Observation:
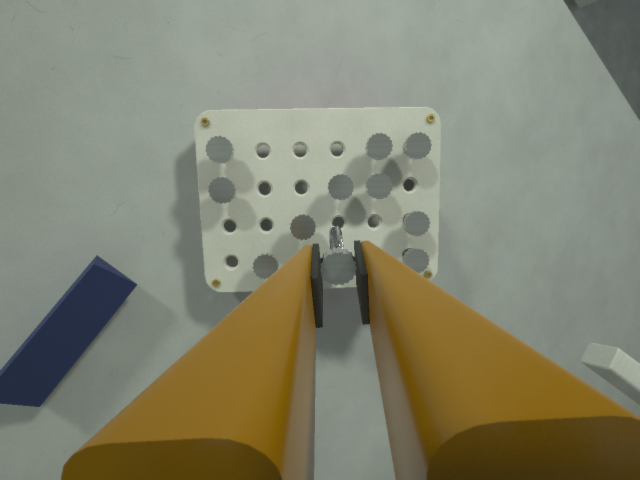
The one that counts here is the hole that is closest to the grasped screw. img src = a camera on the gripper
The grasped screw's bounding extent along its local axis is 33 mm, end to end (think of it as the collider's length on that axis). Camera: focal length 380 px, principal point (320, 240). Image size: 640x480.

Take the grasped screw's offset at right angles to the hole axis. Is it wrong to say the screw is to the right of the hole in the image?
Yes
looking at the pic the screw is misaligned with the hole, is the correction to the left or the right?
to the right
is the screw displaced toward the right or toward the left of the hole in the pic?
toward the left
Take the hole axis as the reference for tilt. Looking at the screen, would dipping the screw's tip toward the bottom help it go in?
Yes
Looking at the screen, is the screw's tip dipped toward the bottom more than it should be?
No
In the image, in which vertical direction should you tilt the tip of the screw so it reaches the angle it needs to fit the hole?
Down
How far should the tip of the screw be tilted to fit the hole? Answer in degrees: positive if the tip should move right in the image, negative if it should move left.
-4°
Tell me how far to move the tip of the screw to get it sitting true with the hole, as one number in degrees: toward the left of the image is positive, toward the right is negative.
4°
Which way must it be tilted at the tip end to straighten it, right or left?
left
